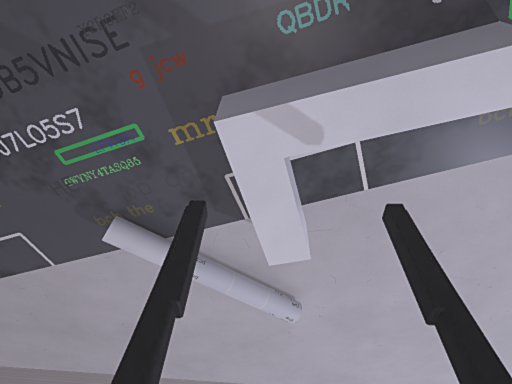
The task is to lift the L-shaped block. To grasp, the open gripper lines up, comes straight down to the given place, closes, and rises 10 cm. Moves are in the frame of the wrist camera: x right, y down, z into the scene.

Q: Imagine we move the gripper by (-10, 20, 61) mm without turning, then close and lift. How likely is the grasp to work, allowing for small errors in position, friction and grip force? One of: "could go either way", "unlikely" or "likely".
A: likely
